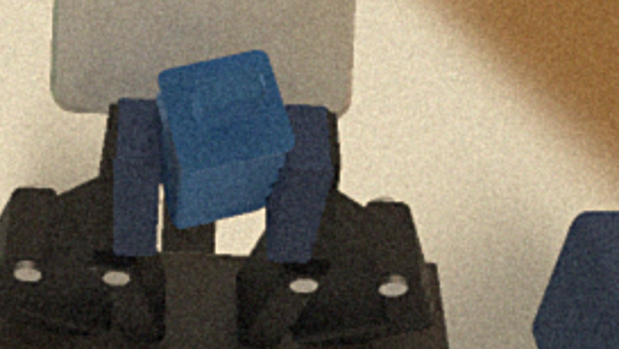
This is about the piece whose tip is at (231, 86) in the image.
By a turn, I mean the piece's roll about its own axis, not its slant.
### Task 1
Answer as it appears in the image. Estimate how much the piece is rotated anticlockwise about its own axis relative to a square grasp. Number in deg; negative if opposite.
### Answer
16
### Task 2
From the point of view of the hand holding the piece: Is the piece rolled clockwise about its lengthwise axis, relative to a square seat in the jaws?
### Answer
Yes
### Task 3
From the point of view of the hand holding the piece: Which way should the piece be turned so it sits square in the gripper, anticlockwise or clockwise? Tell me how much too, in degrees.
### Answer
Anticlockwise, 16 degrees
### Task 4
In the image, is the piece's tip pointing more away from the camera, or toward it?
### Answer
Toward
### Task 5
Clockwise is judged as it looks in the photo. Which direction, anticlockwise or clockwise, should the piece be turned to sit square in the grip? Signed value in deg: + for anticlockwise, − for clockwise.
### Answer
-16
